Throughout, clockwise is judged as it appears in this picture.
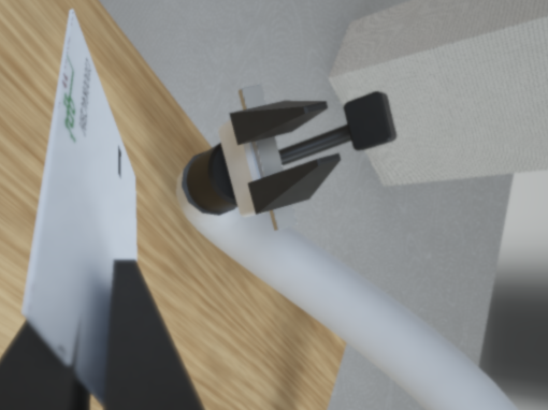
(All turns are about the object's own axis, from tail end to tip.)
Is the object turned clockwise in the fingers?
no
